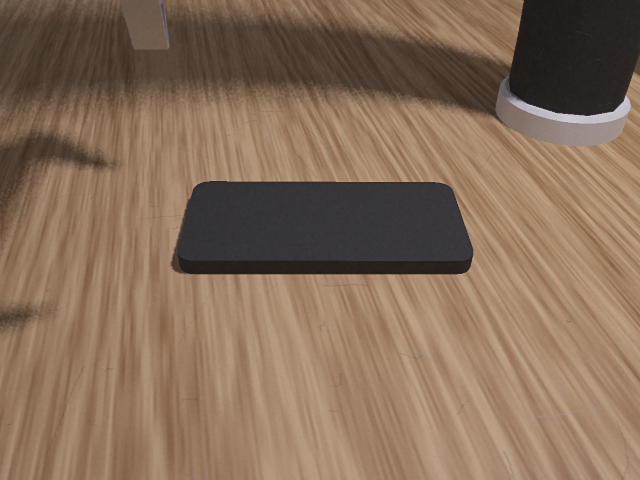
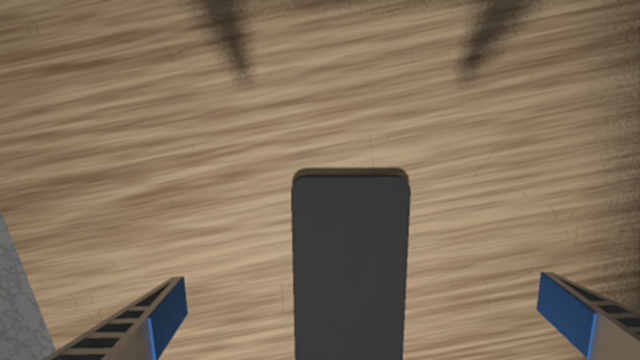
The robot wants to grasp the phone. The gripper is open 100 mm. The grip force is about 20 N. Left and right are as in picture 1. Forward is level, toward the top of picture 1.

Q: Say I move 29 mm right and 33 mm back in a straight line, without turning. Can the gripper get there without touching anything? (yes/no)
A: yes
